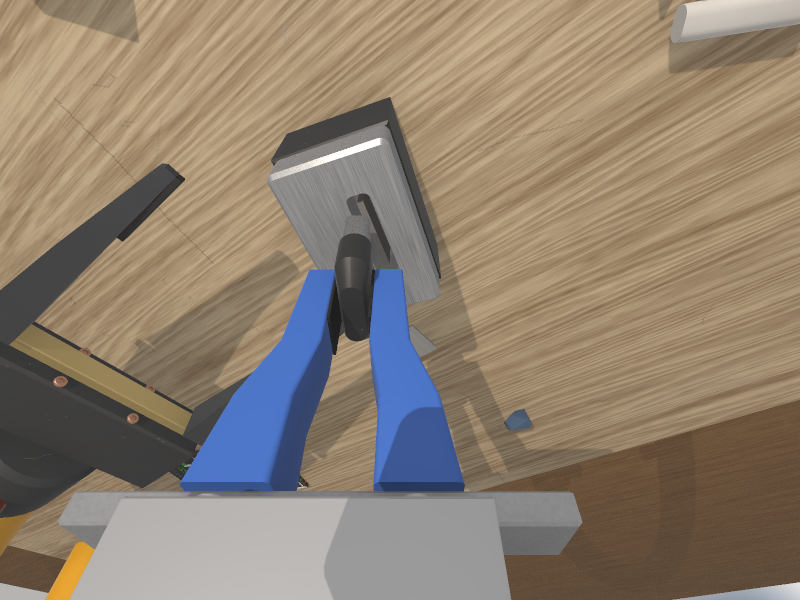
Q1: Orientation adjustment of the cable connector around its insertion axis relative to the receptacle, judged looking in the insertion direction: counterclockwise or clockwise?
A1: counterclockwise

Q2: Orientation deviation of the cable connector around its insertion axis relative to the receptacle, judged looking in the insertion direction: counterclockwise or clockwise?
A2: clockwise

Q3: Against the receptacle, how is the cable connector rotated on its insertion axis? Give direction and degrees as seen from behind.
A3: Clockwise 18°

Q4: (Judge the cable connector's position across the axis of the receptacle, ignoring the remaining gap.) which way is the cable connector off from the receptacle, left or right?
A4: left

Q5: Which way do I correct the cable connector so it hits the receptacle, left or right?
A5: right

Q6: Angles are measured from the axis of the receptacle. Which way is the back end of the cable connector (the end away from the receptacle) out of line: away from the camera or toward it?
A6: Away from the camera

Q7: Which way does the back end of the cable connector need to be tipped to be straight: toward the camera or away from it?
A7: The back end needs to be tipped toward the camera.

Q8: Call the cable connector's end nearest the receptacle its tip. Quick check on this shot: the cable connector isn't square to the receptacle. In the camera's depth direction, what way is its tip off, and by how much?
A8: Toward the camera, 2°

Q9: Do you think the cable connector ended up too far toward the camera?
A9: No

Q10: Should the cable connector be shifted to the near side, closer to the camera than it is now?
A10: Yes

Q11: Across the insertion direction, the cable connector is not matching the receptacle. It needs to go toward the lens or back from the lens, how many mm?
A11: Toward the lens, 6.0 mm.
